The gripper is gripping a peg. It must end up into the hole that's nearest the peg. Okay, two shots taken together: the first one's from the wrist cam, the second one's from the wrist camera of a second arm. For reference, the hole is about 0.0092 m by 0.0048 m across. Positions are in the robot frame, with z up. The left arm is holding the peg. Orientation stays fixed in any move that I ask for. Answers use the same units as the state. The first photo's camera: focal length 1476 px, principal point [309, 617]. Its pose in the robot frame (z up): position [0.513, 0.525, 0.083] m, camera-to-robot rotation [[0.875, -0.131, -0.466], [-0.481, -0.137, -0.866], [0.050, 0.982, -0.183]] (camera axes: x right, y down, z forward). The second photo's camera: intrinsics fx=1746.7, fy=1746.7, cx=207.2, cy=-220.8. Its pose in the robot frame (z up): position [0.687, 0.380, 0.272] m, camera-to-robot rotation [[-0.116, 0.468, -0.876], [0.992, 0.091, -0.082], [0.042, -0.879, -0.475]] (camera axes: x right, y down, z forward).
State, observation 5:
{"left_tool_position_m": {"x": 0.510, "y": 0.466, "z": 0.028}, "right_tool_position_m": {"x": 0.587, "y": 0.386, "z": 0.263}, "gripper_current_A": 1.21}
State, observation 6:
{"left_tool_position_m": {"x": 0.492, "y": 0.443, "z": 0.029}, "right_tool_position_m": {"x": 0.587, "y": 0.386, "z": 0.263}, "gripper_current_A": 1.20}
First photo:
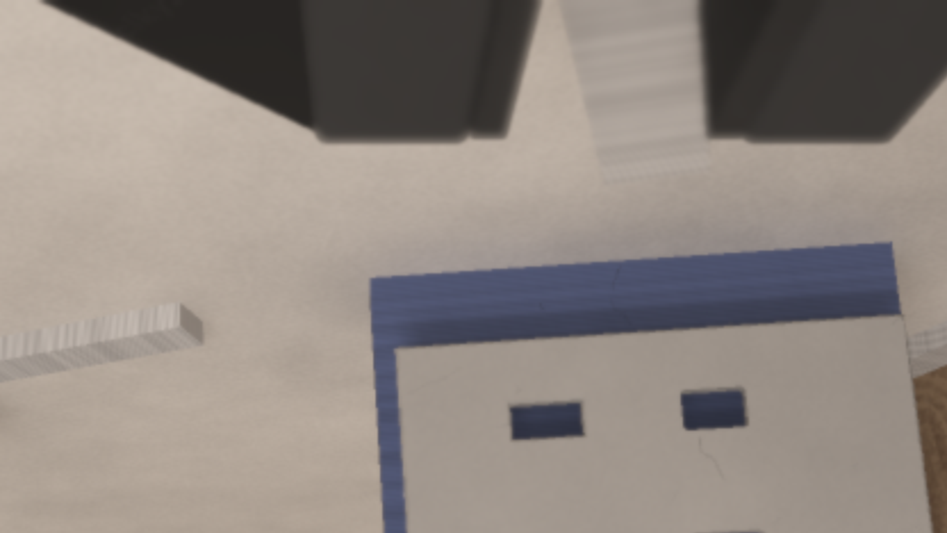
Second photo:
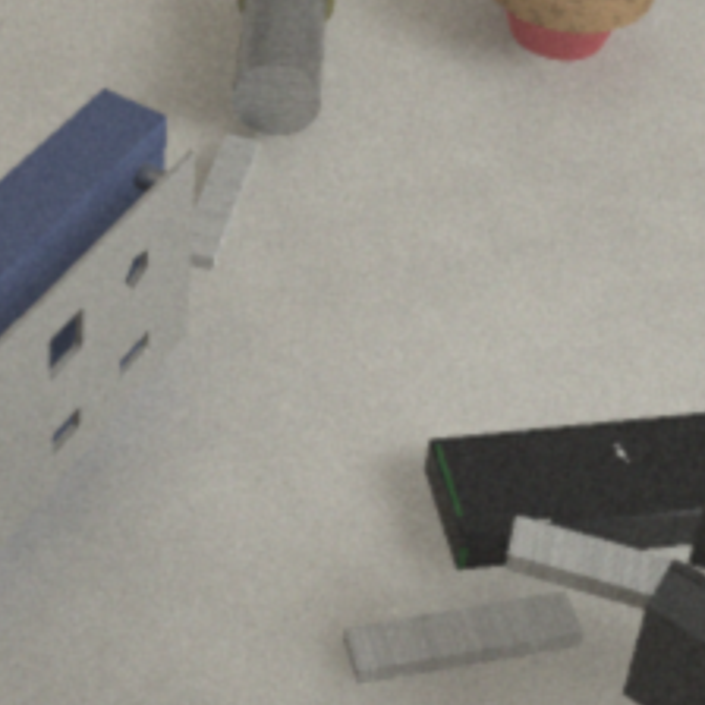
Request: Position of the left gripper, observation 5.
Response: {"x": 0.510, "y": 0.466, "z": 0.028}
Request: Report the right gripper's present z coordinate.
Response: 0.263
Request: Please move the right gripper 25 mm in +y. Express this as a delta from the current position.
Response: {"x": 0.000, "y": 0.025, "z": 0.000}
